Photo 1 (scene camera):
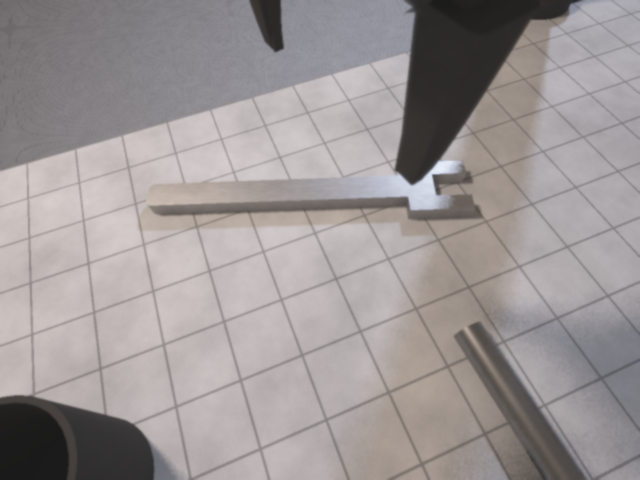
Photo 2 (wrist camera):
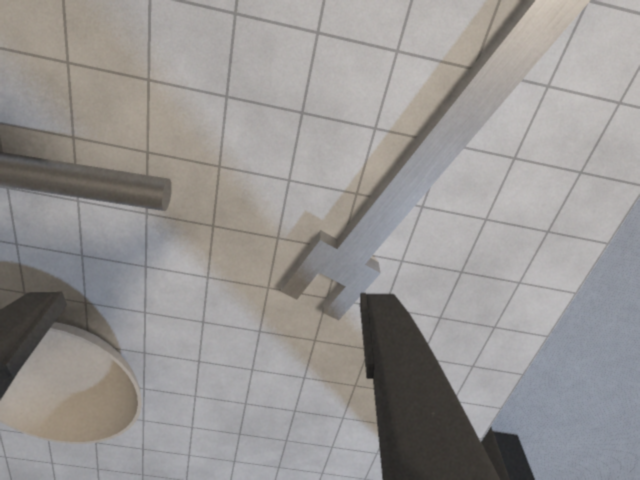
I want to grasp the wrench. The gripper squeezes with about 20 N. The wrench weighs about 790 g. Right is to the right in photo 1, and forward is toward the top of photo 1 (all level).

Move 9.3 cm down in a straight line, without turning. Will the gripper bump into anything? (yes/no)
no
